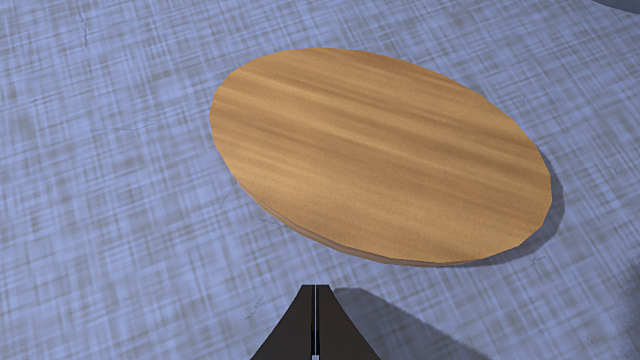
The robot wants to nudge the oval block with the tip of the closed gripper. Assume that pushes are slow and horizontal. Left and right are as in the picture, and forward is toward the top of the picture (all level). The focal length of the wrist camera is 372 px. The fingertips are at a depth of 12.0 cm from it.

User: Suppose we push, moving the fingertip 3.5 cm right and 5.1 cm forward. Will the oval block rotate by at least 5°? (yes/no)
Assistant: yes
